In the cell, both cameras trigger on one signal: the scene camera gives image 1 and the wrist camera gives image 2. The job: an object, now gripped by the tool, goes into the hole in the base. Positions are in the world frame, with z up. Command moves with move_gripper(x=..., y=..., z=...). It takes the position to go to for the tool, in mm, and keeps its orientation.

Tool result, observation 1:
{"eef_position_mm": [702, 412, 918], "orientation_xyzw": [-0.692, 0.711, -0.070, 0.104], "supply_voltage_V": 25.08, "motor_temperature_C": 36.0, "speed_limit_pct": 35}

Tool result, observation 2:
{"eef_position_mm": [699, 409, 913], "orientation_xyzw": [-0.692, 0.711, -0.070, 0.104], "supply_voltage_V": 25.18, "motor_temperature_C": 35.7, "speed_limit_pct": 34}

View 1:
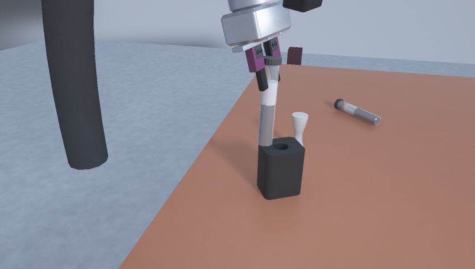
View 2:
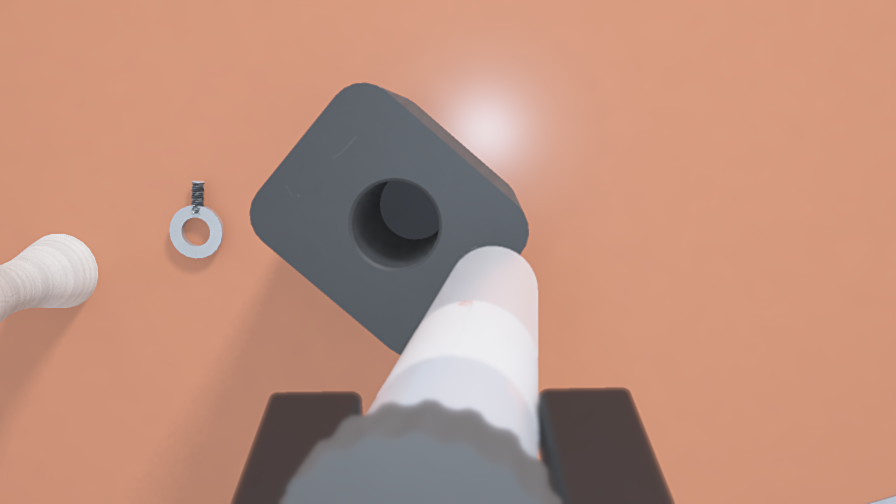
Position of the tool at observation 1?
[702, 412, 918]

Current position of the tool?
[699, 409, 913]

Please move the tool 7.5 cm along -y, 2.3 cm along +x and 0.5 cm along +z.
move_gripper(x=722, y=334, z=918)
